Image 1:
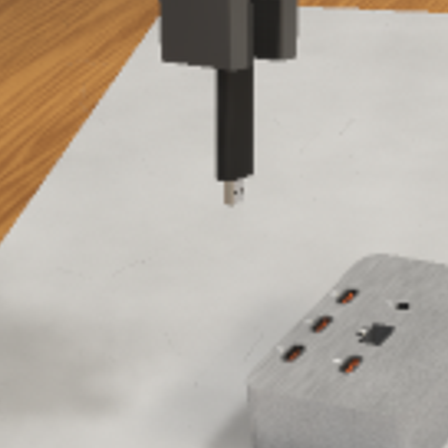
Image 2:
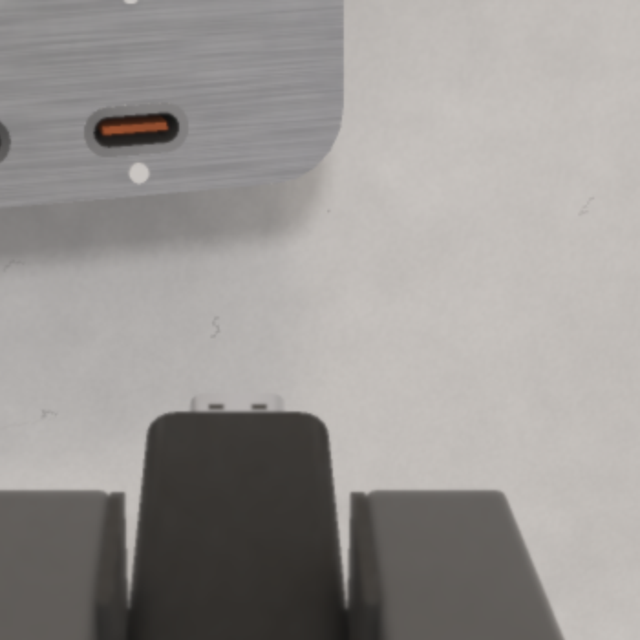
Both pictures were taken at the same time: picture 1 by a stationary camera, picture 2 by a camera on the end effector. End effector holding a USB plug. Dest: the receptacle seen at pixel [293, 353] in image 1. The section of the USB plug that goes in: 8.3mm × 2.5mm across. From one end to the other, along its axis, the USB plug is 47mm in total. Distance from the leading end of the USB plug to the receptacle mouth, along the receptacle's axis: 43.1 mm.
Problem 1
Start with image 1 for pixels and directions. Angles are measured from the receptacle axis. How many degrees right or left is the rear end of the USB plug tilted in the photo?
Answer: 6° right.
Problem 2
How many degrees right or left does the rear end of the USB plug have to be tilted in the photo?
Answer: 6° left.
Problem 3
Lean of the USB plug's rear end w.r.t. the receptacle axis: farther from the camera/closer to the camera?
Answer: farther
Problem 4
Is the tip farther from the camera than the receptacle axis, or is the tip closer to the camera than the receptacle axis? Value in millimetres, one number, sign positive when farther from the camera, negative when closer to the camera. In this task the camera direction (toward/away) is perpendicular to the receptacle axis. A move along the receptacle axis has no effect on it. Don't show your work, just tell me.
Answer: 7
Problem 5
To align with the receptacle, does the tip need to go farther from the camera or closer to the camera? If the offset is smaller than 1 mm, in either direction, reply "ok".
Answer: closer
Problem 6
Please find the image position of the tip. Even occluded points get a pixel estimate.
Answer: (234, 203)
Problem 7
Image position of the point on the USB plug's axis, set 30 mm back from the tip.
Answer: (234, 90)
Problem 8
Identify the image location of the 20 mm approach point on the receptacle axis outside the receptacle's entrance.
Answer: (288, 289)
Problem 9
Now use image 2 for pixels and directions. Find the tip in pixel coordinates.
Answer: (237, 406)
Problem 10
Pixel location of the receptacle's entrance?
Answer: (136, 130)
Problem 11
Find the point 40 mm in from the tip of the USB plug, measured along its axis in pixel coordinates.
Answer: (237, 625)
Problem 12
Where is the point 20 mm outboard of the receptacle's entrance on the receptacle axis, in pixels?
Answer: (179, 176)
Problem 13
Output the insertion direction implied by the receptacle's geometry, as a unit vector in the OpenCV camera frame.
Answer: [-0.25, -0.45, 0.86]
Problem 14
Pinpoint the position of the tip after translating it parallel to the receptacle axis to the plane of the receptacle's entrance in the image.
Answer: (136, 268)
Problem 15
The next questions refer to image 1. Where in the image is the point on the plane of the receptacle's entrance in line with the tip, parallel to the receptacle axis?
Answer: (248, 343)
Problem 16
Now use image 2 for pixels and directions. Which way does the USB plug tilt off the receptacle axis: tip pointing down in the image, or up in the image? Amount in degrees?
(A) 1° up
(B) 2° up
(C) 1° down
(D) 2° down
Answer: B
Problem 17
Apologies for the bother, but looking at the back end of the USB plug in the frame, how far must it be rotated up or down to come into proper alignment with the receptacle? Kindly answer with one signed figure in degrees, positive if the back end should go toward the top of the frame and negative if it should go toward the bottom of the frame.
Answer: +2°
